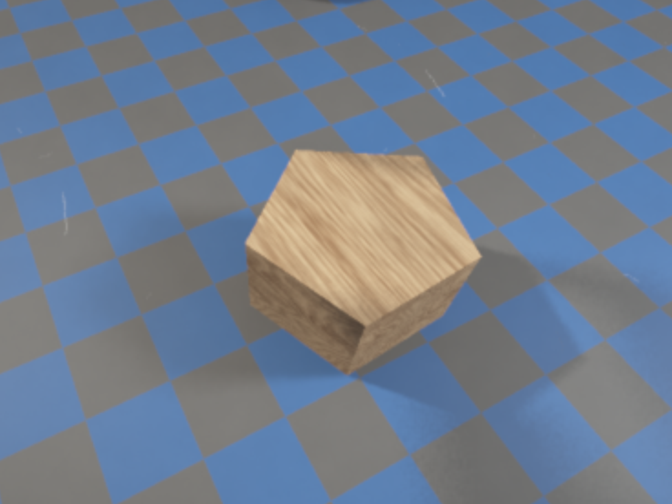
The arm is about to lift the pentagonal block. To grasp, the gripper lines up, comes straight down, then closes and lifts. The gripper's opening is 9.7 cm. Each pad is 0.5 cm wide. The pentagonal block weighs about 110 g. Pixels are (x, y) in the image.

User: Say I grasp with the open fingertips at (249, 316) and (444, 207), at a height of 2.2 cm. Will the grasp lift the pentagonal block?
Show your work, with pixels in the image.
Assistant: Way in: clear.
The fingers overlap it by 2.0 cm from their tips.
Width at the pads: 7.2 cm
Once gripped, the pads press on it about 20° from head-on.
Weight: about 110 g
Center of mass: (352, 255), 0.2 cm horizontally from the middle of where it's gripped
The pads can hold that.
Answer: Yes.
